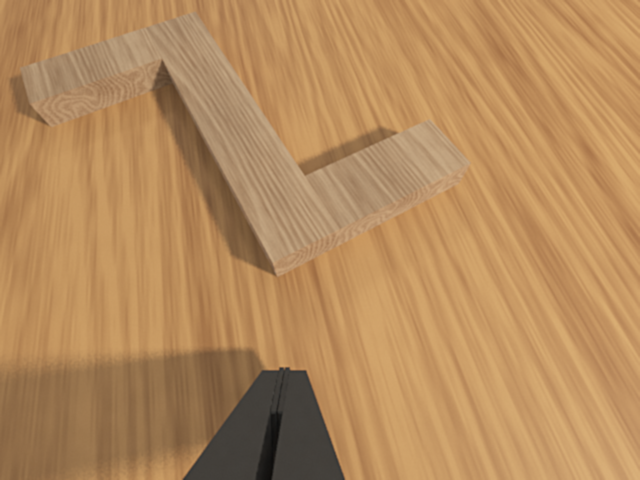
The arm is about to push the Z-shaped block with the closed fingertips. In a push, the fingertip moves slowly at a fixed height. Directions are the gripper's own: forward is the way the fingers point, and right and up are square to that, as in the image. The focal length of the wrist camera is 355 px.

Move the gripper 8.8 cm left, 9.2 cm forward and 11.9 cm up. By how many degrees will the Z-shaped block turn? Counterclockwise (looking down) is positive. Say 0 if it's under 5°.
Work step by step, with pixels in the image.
The push goes from [285, 395] to [108, 42].
In the image, it goes mostly up.
The center of mass is at [229, 123].
The push's line passes left of the center of mass.
Pushing up, left of the center of mass, turns it clockwise.
Answer: -11
